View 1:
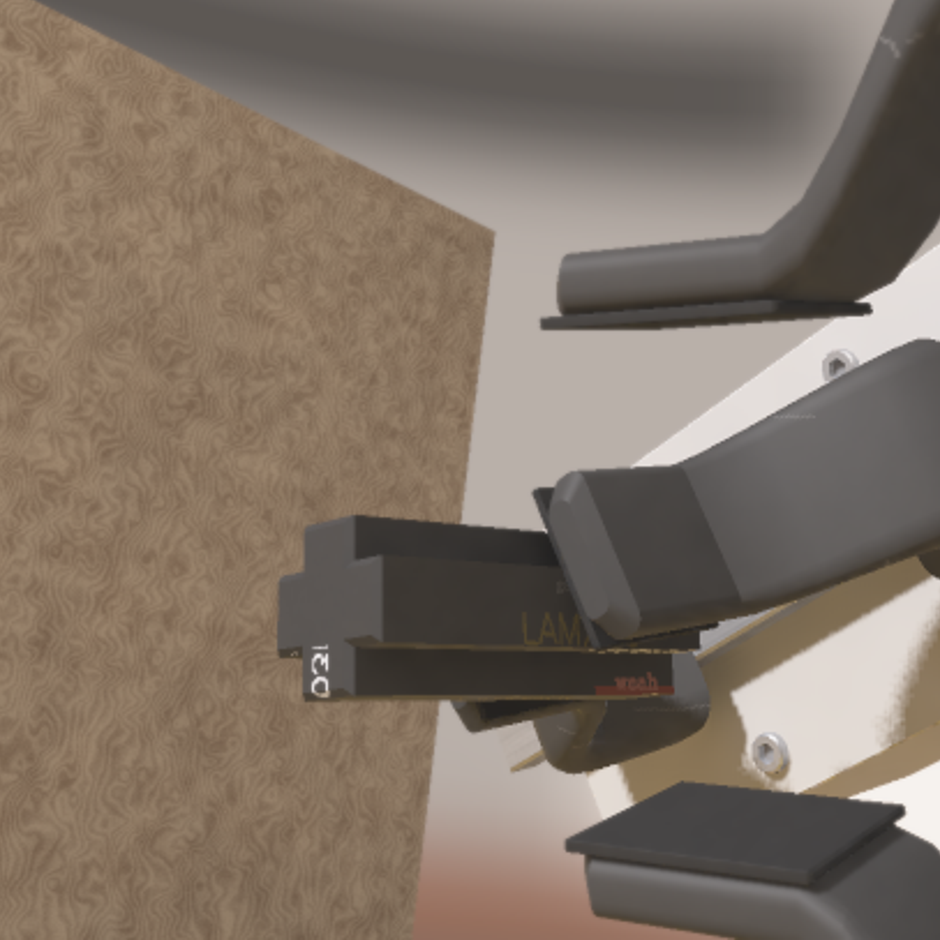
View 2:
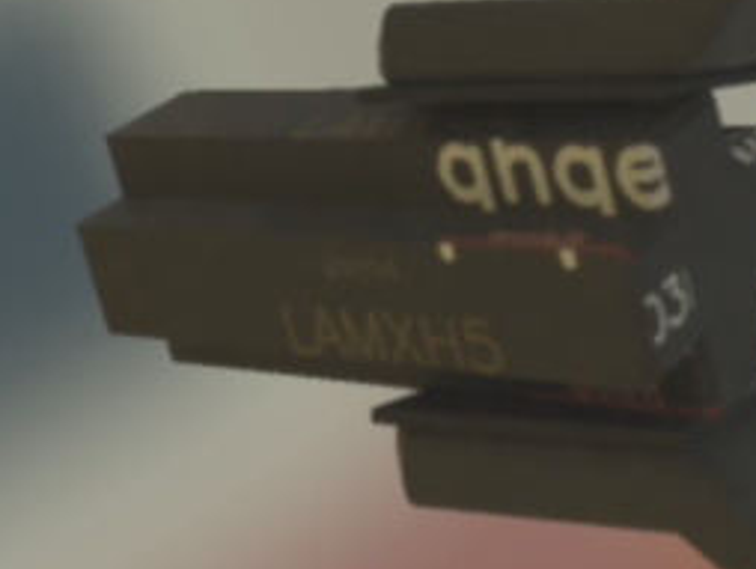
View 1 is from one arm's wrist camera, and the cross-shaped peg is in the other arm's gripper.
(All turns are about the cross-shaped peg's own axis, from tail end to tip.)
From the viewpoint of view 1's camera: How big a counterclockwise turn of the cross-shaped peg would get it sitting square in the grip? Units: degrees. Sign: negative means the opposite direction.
18.6
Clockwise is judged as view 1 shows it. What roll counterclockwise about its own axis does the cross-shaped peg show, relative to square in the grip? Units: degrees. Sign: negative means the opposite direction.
-18.6
